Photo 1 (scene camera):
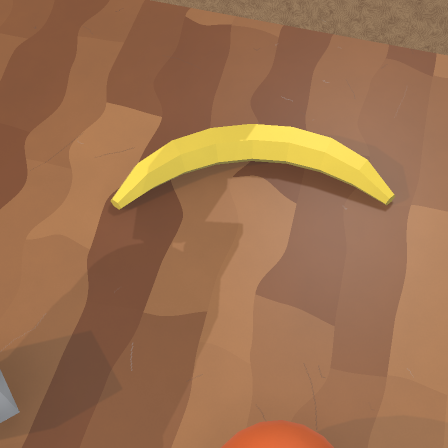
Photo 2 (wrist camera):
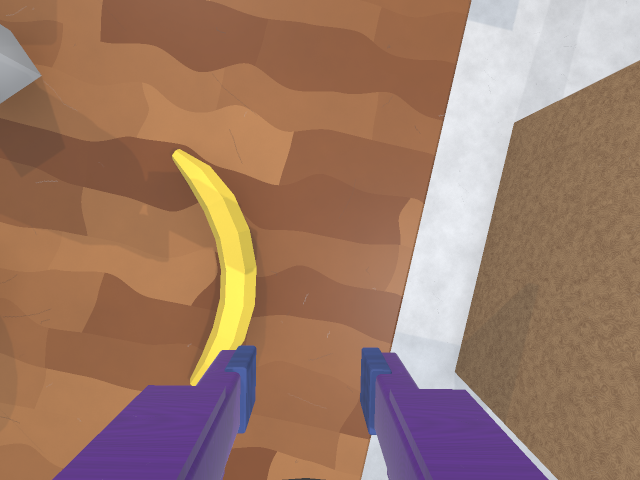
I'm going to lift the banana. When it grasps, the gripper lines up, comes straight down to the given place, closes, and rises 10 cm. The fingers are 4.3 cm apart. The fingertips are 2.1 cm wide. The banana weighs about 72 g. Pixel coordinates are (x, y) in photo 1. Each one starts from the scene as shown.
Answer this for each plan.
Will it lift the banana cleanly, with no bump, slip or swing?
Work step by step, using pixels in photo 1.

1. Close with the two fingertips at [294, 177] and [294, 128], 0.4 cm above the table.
Way in: clear.
The fingers overlap it by 1.9 cm from their tips.
Width at the pads: 3.0 cm
Once gripped, the pads press on it about 5° from head-on.
Weight: about 72 g
Center of mass: [251, 155], 2.9 cm horizontally from the middle of where it's gripped
The pads can hold that.
Answer: Yes.

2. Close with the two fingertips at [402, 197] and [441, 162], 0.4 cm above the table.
Way in: a finger hits the banana at [385, 188].
Answer: No.

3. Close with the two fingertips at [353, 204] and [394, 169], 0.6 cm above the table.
Way in: clear.
The fingers overlap it by 1.3 cm from their tips.
Width at the pads: 2.0 cm
Once gripped, the pads press on it about 10° from head-on.
Weight: about 72 g
Center of mass: [251, 155], 8.4 cm horizontally from the middle of where it's gripped
The pads can hold that.
Answer: Yes.
